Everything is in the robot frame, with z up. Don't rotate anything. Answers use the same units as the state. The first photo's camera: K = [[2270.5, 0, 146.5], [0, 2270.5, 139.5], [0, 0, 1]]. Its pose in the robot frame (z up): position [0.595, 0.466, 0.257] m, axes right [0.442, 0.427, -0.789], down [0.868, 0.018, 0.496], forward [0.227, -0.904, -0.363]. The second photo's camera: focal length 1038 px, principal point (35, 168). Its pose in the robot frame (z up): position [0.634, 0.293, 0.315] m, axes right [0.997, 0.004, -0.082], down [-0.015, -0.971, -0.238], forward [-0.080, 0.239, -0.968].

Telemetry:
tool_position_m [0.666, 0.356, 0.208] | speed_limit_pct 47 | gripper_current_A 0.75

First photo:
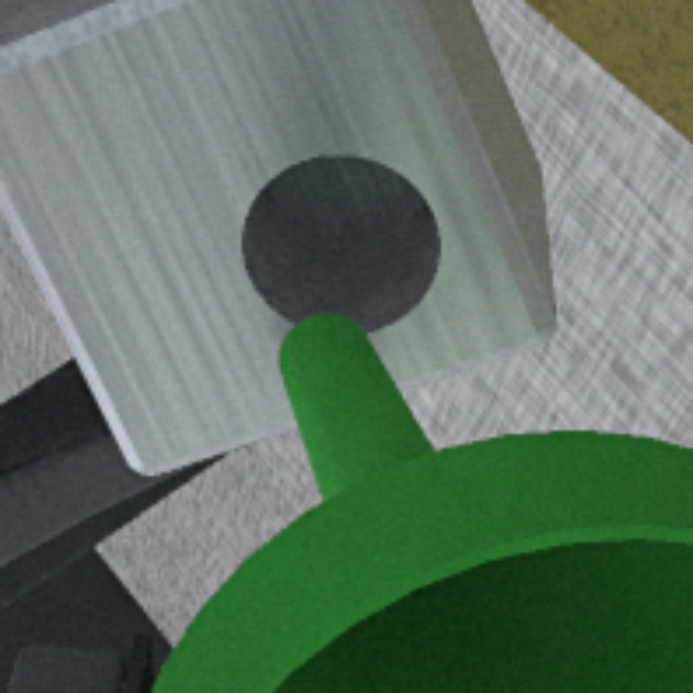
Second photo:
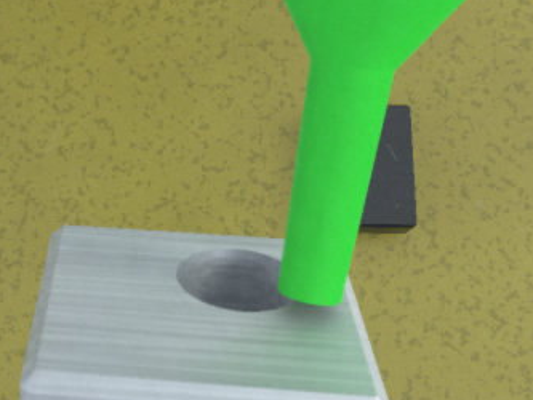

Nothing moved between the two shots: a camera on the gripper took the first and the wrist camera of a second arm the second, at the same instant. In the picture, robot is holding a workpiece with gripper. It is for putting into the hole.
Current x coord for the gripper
0.666
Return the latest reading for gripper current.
0.75 A
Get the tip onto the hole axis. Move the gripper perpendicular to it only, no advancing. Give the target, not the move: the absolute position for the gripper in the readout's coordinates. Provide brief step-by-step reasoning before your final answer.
Now at [0.666, 0.356, 0.208]
Move by [-0.008, 0.003, -0.004]
x: 0.666 - 0.008 = 0.658
y: 0.356 + 0.003 = 0.359
z: 0.208 - 0.004 = 0.204
So: [0.658, 0.359, 0.204]
